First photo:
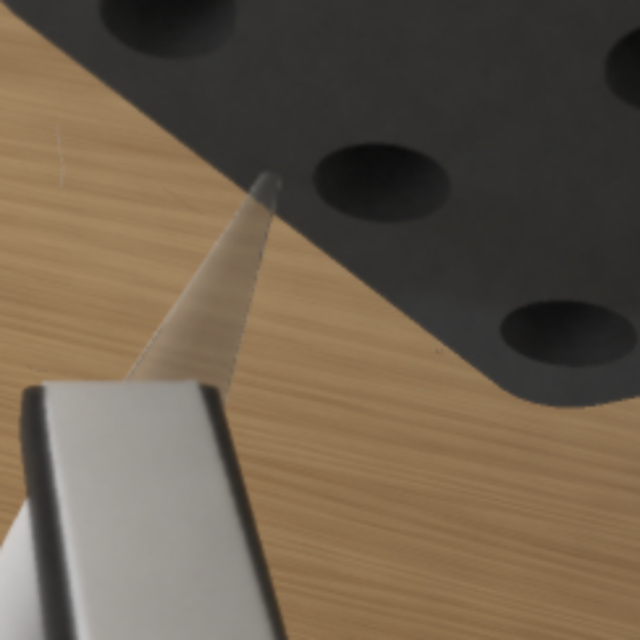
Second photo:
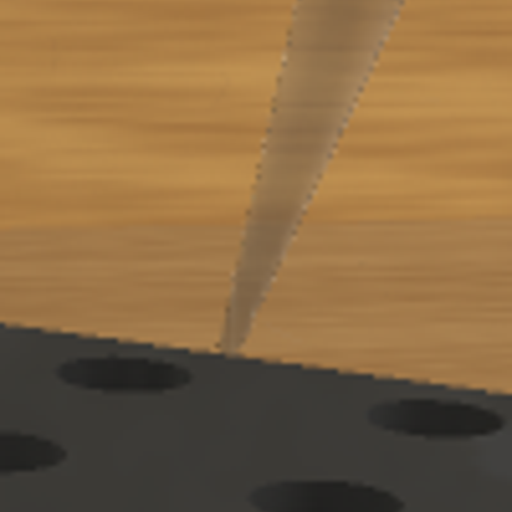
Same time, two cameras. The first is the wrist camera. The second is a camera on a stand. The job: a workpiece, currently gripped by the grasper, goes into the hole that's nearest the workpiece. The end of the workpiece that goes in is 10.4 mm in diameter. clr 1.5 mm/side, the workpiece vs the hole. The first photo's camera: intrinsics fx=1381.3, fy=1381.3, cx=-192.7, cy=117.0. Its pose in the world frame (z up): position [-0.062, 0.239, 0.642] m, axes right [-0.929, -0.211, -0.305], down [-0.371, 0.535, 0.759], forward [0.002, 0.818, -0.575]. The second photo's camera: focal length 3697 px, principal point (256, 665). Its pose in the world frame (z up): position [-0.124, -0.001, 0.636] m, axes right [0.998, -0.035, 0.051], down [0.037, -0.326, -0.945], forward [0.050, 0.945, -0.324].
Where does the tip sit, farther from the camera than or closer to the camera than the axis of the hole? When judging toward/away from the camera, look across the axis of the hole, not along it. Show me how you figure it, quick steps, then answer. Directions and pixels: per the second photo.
The second photo: tip at (227, 350), hole at (123, 374)
The first photo: tip at (270, 179), hole at (380, 184)
Let g be the gap along the axis, d the offset away from the second photo's camera, and s the offset to the right in the second photo
s ≈ 10.1 mm
In the second photo it looks 2.8 mm out along the axis: 0.97 g + 0.25 d = 2.8
In the first photo it looks -10.8 mm across the axis (right is positive): -0.49 d - 0.87 s = -10.8
Solving: g = 1.8 mm, d = 4.1 mm
=> Farther
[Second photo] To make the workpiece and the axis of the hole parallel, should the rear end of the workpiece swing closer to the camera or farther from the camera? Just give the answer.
Farther
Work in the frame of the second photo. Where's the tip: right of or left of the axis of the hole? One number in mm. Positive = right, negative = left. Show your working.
Tip at (227, 350), hole at (123, 374)
Gap along the axis ≈ 1.9 mm
Pushed straight in, it lands at (227, 369)
Its miss has a component of 103.4 px right
Scale that way ≈ 10.21 px/mm
Offset = 103.4 / 10.21 = 10.1 mm
=> 10.1
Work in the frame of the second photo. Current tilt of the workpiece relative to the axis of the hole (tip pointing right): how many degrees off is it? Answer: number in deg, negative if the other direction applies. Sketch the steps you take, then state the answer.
Tip at (227, 350)
30 mm back along its center line: (322, 74)
If it were straight, that would be at (243, 45)
The difference has a component of 79.7 px right
At about 10.51 px/mm, that's 79.7 / 10.51 = 7.6 mm
Its rear end leans asin(7.6 / 30) = 15° that way, so its tip points left
=> -15
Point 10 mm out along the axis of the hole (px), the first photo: (374, 262)
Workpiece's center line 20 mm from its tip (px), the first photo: (218, 297)
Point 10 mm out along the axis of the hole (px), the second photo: (127, 273)
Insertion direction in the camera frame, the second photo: [-0.05, 0.94, 0.32]
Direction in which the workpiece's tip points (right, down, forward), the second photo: [-0.30, 0.83, 0.47]
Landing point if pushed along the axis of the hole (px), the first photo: (272, 165)
